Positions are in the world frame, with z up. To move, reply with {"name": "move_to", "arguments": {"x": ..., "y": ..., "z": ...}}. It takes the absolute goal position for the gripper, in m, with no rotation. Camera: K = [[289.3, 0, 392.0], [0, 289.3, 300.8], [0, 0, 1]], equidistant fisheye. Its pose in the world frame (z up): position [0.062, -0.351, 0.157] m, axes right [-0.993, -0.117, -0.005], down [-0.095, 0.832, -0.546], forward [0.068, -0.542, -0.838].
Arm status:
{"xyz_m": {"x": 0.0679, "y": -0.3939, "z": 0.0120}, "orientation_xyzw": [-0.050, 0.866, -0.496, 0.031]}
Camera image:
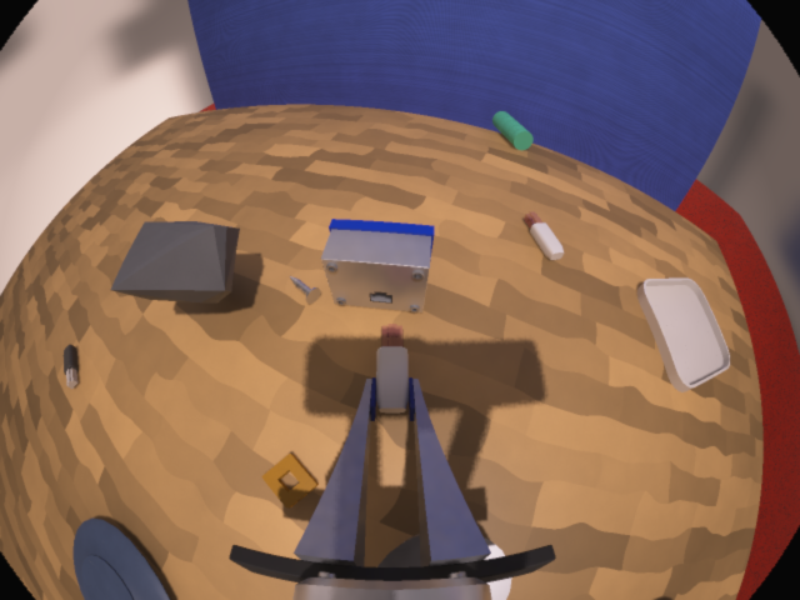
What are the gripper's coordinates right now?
{"x": 0.0679, "y": -0.3939, "z": 0.0120}
